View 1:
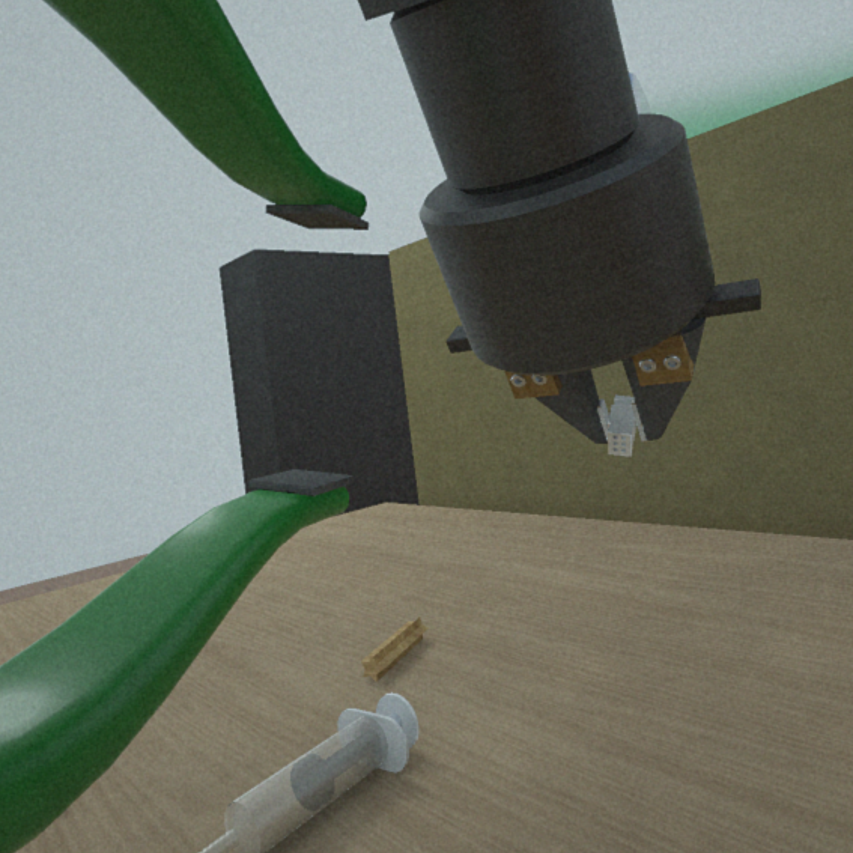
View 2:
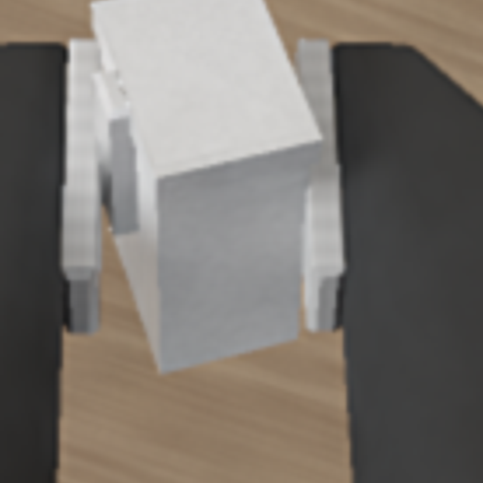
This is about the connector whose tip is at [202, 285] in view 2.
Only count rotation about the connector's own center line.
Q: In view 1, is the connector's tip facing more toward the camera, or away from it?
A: toward

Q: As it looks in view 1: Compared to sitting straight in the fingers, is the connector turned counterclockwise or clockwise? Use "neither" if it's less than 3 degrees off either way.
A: clockwise

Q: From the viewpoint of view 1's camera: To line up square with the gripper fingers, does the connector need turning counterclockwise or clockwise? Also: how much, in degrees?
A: 16.0 degrees counterclockwise

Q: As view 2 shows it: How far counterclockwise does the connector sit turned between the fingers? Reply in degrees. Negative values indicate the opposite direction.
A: 16.0

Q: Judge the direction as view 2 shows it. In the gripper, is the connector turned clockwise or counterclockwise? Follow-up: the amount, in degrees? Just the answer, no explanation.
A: 16.0 degrees counterclockwise
